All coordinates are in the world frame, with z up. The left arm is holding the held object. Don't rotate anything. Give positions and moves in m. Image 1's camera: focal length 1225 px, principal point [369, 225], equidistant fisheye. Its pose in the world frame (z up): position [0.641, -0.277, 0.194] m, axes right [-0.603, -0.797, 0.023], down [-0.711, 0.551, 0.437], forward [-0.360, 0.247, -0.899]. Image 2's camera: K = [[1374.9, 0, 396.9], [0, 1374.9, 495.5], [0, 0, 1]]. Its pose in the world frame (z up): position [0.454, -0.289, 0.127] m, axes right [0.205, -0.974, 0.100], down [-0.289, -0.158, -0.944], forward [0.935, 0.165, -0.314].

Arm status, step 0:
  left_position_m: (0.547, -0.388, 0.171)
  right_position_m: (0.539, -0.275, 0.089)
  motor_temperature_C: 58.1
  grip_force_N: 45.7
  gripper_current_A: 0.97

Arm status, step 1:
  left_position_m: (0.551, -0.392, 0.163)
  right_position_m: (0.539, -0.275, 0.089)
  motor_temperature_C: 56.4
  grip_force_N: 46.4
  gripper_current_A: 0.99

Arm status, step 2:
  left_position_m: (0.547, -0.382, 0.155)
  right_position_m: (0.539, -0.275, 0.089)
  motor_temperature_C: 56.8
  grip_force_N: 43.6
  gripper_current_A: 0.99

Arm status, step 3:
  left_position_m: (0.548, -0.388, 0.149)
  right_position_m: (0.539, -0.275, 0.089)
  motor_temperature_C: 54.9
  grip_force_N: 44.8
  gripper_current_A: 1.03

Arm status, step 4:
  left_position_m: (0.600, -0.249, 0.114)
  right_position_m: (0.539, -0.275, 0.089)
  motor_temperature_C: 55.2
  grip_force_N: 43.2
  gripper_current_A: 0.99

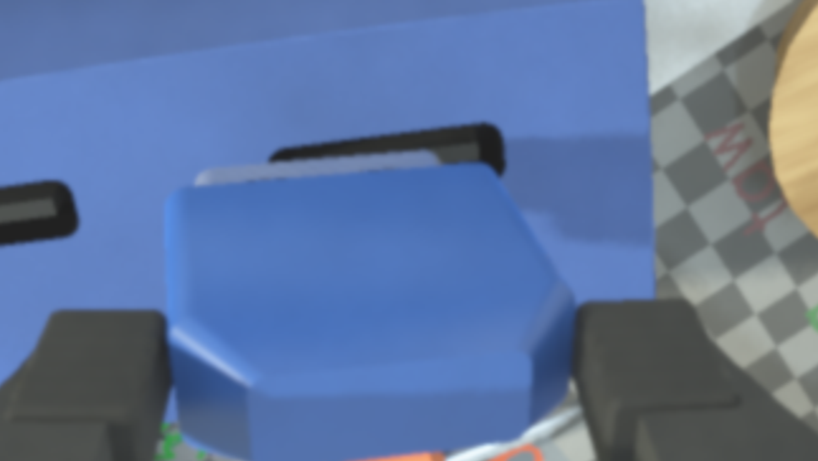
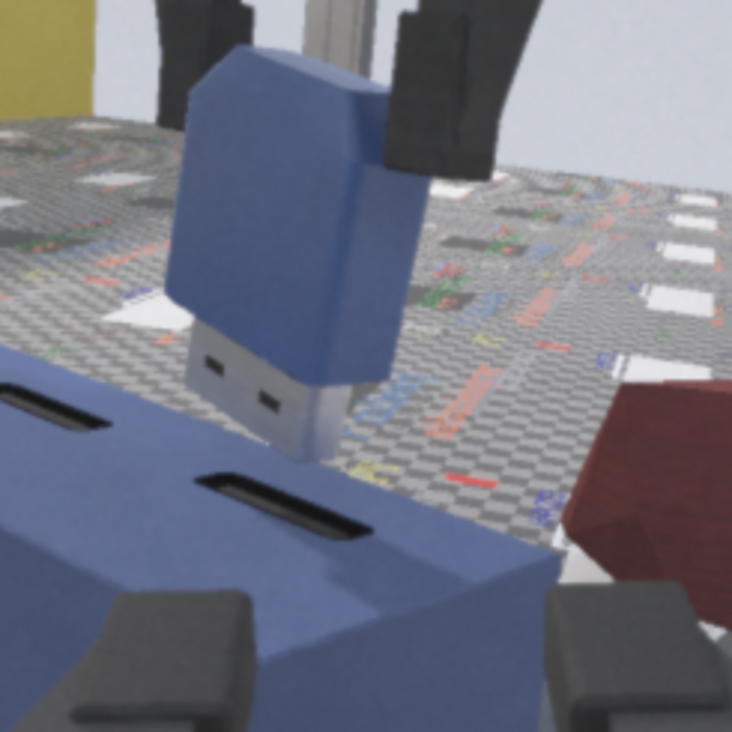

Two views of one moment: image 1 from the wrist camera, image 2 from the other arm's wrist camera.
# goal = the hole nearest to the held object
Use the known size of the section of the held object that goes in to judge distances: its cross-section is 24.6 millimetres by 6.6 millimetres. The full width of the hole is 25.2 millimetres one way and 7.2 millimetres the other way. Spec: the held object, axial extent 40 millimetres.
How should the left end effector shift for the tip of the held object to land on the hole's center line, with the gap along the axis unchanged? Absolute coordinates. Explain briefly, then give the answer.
Now at (0.600, -0.249, 0.114)
Move by (-0.005, -0.005, 0.000)
x: 0.600 - 0.005 = 0.595
y: -0.249 - 0.005 = -0.254
z: 0.114 + 0.000 = 0.114
Answer: (0.595, -0.254, 0.114)
